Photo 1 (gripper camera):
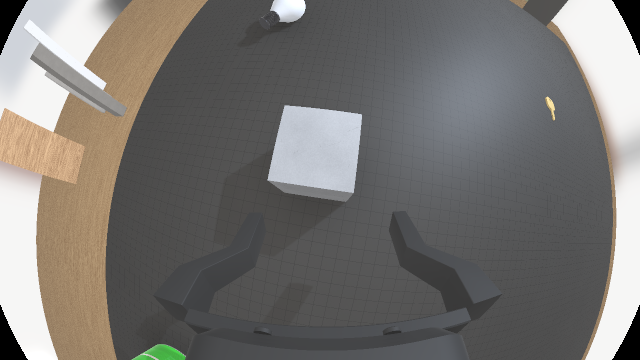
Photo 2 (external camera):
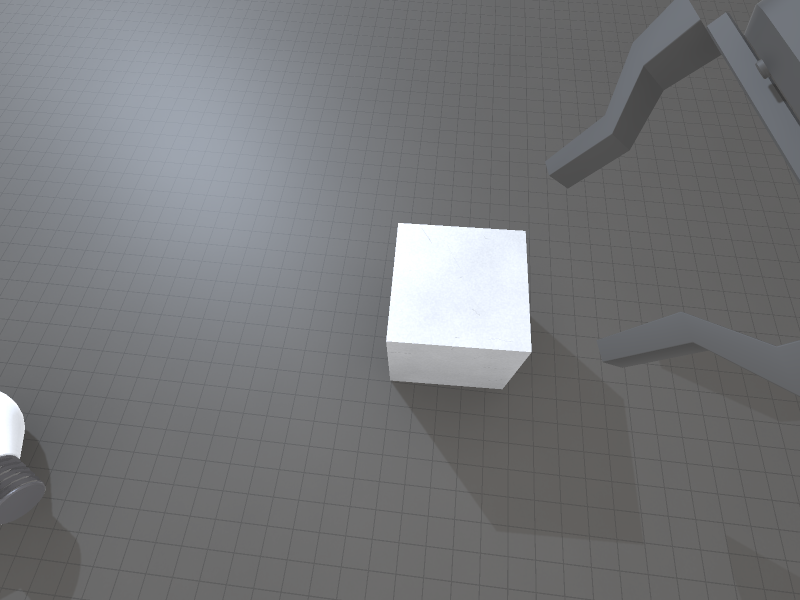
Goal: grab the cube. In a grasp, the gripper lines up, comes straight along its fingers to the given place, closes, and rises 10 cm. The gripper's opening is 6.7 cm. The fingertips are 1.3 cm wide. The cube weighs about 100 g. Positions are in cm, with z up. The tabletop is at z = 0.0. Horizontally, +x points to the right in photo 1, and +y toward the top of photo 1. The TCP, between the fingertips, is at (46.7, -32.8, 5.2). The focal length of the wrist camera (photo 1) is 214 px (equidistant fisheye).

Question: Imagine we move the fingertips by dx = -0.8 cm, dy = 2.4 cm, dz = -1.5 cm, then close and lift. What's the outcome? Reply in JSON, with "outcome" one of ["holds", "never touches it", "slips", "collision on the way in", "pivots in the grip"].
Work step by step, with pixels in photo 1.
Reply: Open fingertips: (261, 184) and (369, 183)
Their height above the table: 3.6 cm
Way in: clear.
The fingers overlap it by 1.4 cm from their tips.
Width at the pads: 4.9 cm
Once gripped, the pads press on it about 5° from head-on.
Weight: about 100 g
Center of mass: (318, 157)
The pads can hold that.
Answer: {"outcome": "holds"}

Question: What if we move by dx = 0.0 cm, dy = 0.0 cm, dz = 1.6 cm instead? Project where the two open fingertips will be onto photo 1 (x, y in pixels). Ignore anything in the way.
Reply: (254, 222) and (400, 221)

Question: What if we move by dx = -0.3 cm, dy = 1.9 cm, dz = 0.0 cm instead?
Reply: (261, 187) and (384, 186)

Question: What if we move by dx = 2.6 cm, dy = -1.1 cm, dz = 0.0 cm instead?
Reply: (313, 244) and (434, 238)

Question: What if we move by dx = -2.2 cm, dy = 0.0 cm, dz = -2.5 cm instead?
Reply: (243, 221) and (345, 222)

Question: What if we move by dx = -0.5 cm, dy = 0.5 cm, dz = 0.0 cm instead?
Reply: (255, 212) and (380, 212)

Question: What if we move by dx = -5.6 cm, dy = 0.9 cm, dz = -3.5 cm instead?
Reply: (209, 208) and (294, 210)
